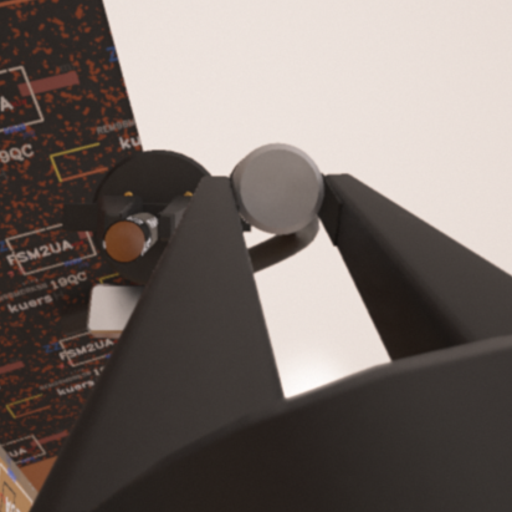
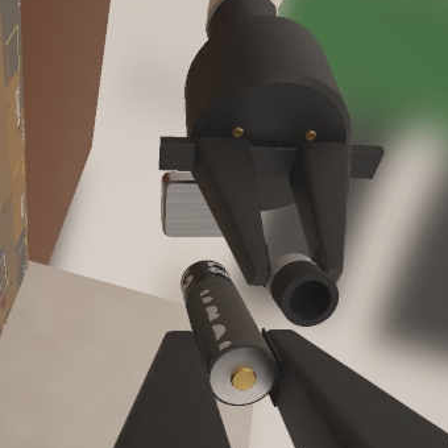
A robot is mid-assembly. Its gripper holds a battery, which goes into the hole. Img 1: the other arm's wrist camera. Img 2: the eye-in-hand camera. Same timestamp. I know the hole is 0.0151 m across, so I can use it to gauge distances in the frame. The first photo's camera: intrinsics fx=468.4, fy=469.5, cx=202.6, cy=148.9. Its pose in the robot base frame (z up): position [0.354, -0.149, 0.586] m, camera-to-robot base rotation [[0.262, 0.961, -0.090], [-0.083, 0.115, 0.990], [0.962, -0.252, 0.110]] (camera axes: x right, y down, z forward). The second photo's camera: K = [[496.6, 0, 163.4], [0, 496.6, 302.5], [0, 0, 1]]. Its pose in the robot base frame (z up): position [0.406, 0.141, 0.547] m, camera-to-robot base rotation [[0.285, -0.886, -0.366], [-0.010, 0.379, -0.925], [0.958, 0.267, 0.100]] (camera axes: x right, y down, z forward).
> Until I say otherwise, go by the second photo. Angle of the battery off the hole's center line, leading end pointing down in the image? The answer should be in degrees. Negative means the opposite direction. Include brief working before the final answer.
Leading end at (205, 283)
50 mm back along its center line: (242, 376)
If it were straight, that would be at (242, 376)
The difference has a component of 0.0 px up in the image
At about 4.41 px/mm, that's 0.0 / 4.41 = 0.0 mm
Its rear end leans asin(0.0 / 50) = 0° that way
Final answer: 0
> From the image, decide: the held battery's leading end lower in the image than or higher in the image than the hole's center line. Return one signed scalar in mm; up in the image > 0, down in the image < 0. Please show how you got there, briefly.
Leading end at (205, 283), hole at (310, 300)
Gap along the axis ≈ 25.4 mm
Pushed straight in, it lands at (193, 255)
Its miss has a component of 48.2 px up in the image
Scale that way ≈ 2.73 px/mm
Offset = 48.2 / 2.73 = 17.7 mm
Final answer: +17.7
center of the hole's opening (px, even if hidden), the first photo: (264, 189)
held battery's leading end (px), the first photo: (124, 241)
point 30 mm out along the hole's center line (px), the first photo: (253, 190)
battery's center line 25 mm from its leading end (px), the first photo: (135, 234)
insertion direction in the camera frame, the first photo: [0.00, -0.09, -1.00]
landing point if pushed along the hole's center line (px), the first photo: (109, 251)
